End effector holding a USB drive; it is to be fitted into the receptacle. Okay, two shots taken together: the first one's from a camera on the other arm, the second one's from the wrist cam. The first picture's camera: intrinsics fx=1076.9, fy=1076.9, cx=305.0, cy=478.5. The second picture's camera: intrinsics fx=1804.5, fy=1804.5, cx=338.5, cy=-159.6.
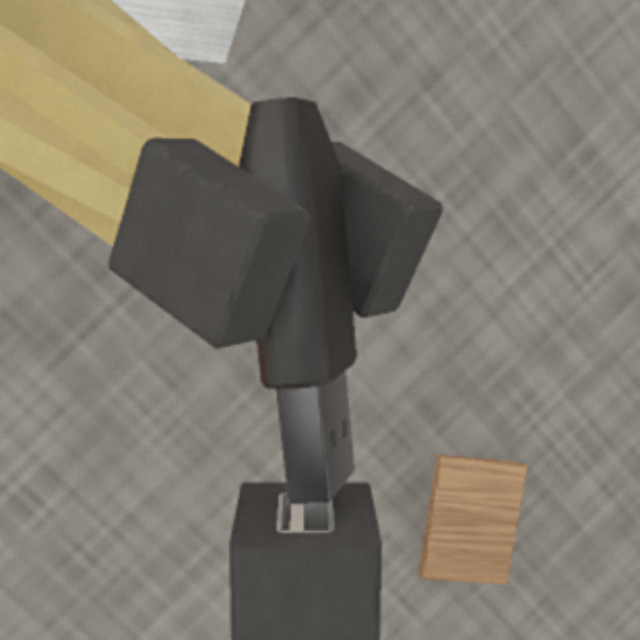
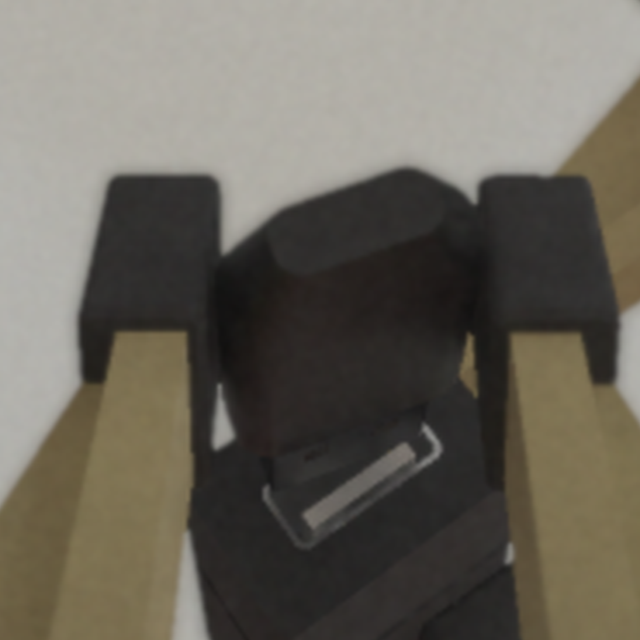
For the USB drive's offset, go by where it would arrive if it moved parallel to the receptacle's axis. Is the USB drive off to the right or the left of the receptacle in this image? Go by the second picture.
The left

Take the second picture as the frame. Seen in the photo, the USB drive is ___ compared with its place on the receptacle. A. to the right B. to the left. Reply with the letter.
B

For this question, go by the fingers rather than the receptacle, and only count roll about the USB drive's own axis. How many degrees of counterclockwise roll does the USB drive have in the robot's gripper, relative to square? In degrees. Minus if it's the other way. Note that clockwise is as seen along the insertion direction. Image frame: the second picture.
21

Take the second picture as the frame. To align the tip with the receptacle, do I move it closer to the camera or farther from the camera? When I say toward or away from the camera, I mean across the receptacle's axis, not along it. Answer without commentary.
closer

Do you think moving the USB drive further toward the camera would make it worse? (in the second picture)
No

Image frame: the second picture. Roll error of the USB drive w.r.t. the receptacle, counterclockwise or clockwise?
clockwise

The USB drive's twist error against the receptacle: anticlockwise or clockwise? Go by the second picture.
The twist error is clockwise.

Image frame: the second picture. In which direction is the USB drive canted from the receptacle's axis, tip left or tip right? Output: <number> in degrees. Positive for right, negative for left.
-2

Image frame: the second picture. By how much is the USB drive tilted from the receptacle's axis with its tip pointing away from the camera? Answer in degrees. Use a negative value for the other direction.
6

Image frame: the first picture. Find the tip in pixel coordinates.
(323, 487)

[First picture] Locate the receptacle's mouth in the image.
(305, 511)

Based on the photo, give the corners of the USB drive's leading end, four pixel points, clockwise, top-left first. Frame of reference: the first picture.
(316, 472), (355, 471), (330, 503), (287, 504)

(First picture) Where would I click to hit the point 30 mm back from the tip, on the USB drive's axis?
(293, 193)

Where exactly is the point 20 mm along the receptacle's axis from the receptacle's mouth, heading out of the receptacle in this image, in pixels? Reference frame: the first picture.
(305, 322)

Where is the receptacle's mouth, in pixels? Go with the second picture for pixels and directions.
(352, 470)

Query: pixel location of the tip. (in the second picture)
(337, 436)

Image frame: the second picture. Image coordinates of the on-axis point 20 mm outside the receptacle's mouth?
(353, 347)

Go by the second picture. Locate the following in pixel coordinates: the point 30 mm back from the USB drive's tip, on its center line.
(351, 277)

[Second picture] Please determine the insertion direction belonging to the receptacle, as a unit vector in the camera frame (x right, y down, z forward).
[0.00, 0.67, 0.74]

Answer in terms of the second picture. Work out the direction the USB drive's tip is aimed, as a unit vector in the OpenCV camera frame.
[-0.03, 0.59, 0.81]

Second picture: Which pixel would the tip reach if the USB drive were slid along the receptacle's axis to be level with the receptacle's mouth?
(337, 452)

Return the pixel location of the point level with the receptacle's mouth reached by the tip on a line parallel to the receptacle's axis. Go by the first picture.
(323, 511)
